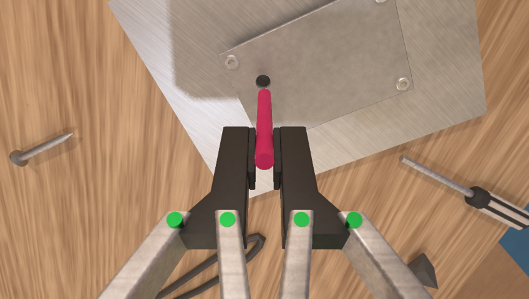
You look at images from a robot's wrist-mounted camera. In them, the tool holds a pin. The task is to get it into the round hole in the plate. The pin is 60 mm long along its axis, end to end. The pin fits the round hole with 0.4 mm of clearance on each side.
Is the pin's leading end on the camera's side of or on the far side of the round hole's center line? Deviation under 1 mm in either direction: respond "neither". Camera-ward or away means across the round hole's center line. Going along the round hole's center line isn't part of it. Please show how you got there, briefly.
Leading end at (264, 94), round hole at (263, 82)
Gap along the axis ≈ 10.3 mm
Pushed straight in, it lands at (264, 88)
Its miss has a component of 6.1 px away from the camera
Scale that way ≈ 1.89 px/mm
Offset = 6.1 / 1.89 = 3.2 mm
Final answer: far side

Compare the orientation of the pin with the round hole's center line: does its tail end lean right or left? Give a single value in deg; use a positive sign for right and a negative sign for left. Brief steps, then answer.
Leading end at (264, 94)
50 mm back along its center line: (264, 146)
If it were straight, that would be at (265, 142)
The difference has a component of 0.7 px left
At about 2.82 px/mm, that's 0.7 / 2.82 = 0.2 mm
Its tail end leans asin(0.2 / 50) = 0° that way
Final answer: 0

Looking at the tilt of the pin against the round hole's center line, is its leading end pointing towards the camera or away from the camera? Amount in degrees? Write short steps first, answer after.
If it were straight, the pin would be seen about 19° from end-on
It's seen about 21° from end-on
Its tail end leans 21 - 19 = 2° away from the camera, so its leading end points towards the camera
Final answer: 2° towards

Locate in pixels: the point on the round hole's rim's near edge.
(263, 74)

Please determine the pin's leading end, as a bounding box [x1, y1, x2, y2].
[257, 88, 271, 101]

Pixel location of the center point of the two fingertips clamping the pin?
(264, 137)

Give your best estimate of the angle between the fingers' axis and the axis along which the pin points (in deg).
23

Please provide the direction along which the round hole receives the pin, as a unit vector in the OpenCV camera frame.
[0.00, -0.49, 0.87]
